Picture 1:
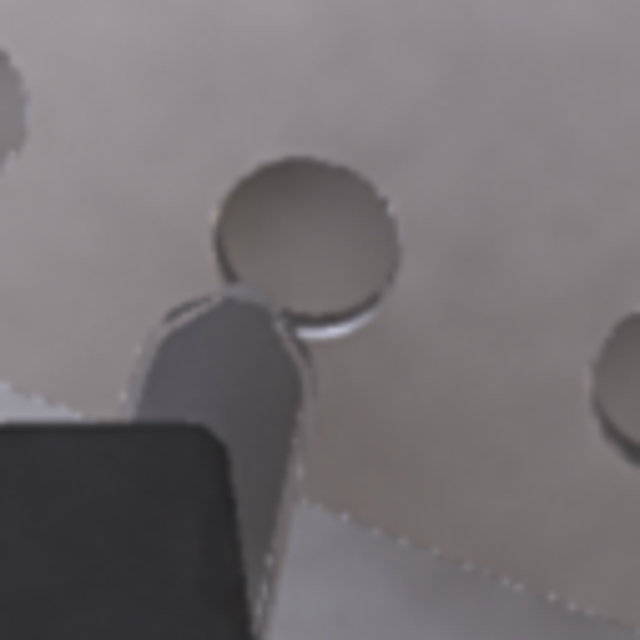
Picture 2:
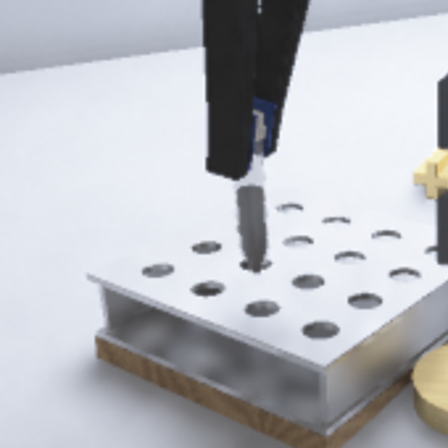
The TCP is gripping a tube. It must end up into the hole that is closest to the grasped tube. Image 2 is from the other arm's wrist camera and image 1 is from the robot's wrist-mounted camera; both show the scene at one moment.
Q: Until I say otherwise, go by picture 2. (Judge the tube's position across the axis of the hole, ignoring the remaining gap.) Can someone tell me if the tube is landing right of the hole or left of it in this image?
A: It's landing left of it.
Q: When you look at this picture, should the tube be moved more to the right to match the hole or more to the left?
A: right
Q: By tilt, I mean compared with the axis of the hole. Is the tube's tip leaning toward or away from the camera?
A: It's leaning away from the camera.
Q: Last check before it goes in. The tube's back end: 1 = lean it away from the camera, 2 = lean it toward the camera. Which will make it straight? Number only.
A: 1
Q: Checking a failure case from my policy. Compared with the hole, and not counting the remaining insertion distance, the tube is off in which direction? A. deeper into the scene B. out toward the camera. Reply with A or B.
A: A
